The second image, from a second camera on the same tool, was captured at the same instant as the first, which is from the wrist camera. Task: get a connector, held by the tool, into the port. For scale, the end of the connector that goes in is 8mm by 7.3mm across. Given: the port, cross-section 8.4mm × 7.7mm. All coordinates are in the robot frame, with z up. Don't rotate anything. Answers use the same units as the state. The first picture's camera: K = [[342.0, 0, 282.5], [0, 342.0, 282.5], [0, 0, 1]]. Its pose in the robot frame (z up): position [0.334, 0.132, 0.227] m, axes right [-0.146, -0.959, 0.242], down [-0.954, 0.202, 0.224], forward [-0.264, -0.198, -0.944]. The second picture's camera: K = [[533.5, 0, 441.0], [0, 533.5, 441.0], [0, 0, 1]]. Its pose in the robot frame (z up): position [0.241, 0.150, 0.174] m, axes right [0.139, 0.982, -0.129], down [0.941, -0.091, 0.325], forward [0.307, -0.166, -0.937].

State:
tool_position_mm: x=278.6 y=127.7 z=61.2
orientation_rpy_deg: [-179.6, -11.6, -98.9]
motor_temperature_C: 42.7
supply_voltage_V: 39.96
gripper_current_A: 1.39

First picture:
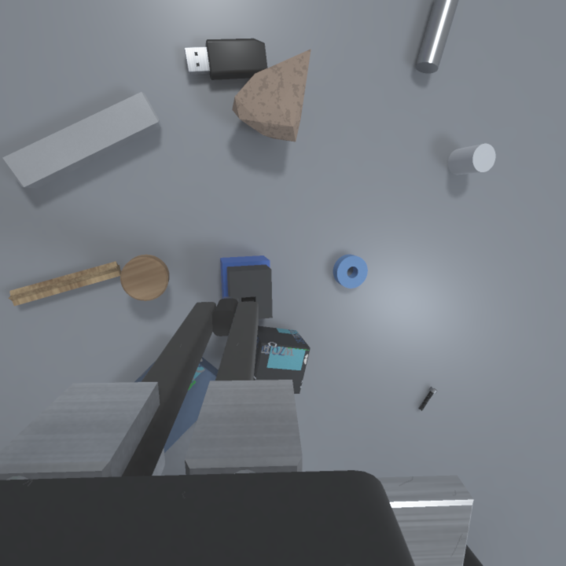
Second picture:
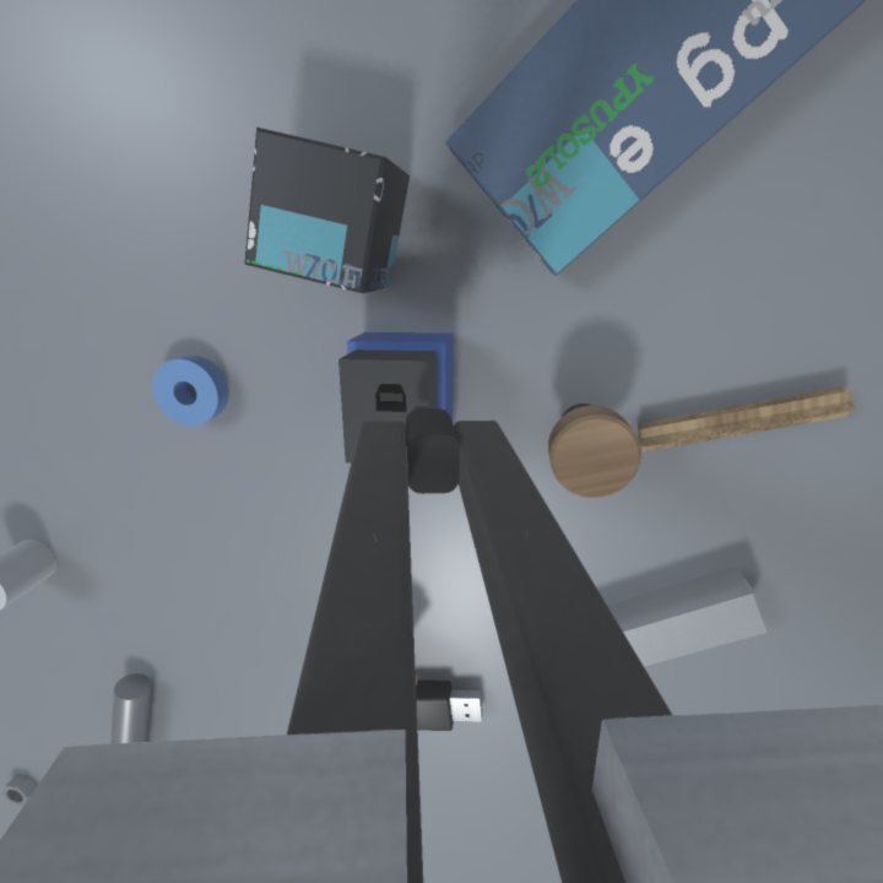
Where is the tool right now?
x=278.6 y=127.7 z=61.2

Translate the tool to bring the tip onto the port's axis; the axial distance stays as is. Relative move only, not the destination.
x=-4.8 y=-10.2 z=0.0

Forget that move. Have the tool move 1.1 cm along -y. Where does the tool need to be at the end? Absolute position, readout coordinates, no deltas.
x=278.6 y=116.7 z=61.2
